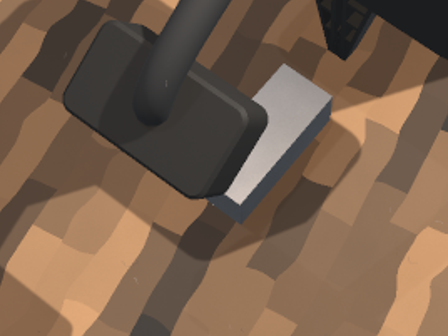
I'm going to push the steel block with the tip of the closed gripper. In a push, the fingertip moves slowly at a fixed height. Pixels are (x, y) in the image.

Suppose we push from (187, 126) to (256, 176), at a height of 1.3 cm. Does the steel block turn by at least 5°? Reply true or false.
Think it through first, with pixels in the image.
In the image, it goes mostly right.
The center of mass is at (262, 143).
The push's line passes below the center of mass.
Pushing right, below the center of mass, turns it counterclockwise.
Answer: true
